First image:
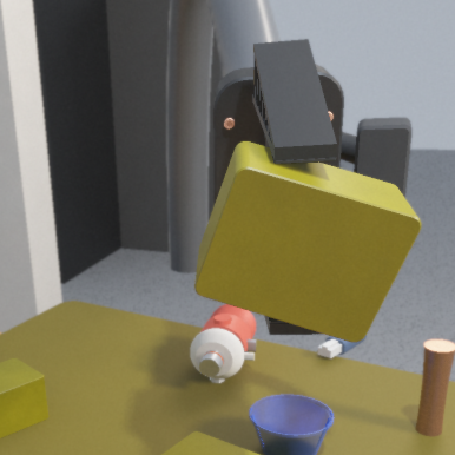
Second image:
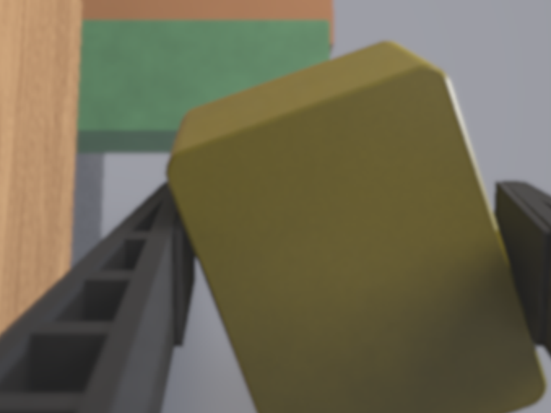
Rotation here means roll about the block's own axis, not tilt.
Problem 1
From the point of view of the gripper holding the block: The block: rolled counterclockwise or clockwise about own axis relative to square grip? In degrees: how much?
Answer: Counterclockwise, 20 degrees
